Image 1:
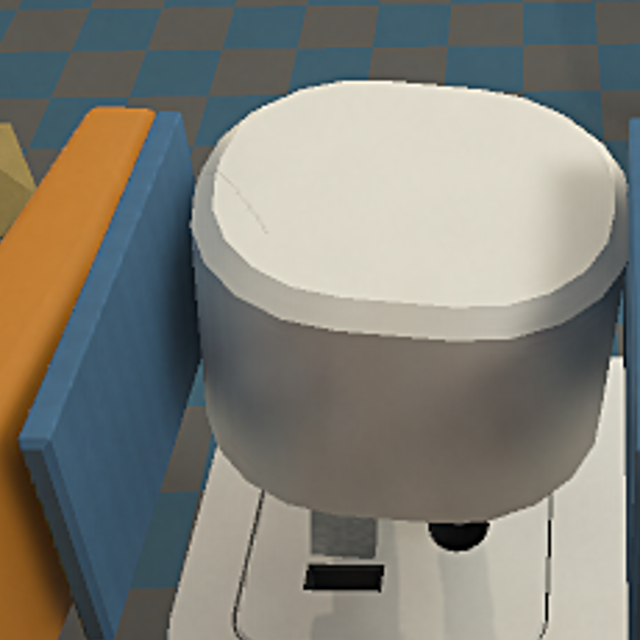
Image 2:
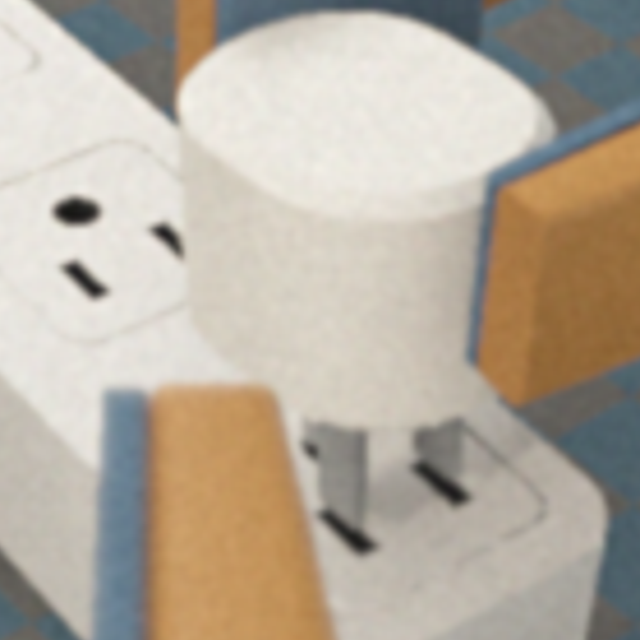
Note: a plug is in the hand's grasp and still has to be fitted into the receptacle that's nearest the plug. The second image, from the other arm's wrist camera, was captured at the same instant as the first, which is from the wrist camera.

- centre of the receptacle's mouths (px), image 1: (402, 524)
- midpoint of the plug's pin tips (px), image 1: (402, 502)
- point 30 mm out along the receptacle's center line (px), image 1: (379, 325)
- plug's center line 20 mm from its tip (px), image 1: (408, 374)
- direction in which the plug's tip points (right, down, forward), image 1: [-0.10, 0.80, 0.60]
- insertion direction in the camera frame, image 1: [0.00, 0.80, 0.60]
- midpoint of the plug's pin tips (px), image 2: (358, 464)
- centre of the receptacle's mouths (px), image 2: (363, 477)
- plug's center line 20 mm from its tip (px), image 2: (360, 308)
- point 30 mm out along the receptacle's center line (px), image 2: (386, 256)
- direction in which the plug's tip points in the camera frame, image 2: [0.04, 0.82, 0.57]
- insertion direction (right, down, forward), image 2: [-0.01, 0.77, 0.64]
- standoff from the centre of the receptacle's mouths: 2.4 mm
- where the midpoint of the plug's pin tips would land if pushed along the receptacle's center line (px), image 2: (356, 480)
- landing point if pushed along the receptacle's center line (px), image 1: (404, 516)
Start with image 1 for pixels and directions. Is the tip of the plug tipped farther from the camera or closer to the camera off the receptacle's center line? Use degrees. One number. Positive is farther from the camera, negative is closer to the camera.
1
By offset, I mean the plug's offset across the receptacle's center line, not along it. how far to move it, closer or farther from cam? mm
closer, 0.9 mm
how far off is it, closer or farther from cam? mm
farther, 0.9 mm
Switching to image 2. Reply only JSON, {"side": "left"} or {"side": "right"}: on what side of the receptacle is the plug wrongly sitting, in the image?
{"side": "left"}
